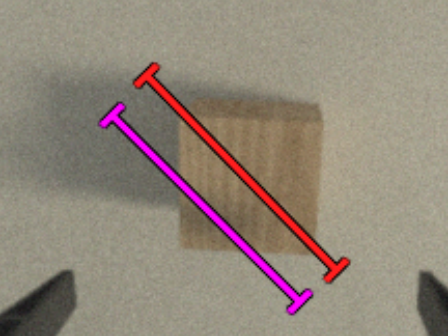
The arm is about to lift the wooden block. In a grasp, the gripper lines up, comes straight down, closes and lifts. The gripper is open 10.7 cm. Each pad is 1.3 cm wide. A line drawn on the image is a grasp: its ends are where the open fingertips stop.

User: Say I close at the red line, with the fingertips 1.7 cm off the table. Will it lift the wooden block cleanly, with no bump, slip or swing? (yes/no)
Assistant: yes
